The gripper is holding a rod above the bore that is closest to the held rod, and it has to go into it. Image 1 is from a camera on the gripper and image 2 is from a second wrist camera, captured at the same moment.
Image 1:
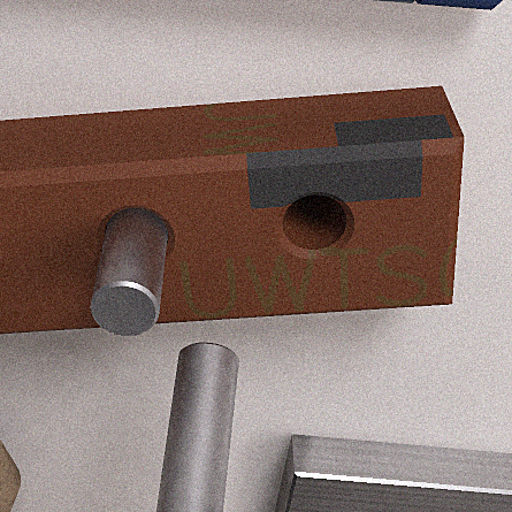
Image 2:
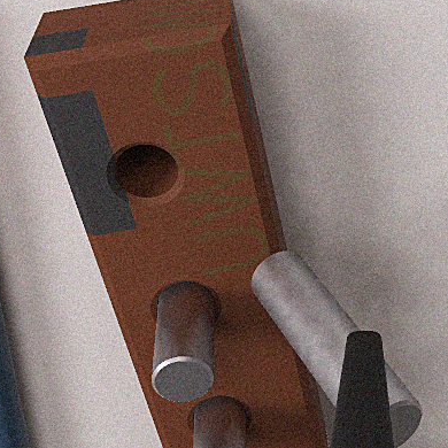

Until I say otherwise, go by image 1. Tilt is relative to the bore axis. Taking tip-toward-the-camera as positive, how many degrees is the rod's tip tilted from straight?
22.3 degrees
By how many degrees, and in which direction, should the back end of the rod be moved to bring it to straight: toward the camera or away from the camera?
22.3°, toward the camera
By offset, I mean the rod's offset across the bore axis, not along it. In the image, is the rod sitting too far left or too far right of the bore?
Left
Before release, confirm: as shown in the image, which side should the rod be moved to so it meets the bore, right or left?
Right
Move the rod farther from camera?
No
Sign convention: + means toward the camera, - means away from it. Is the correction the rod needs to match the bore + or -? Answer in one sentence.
The correction is +.
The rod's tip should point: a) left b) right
a
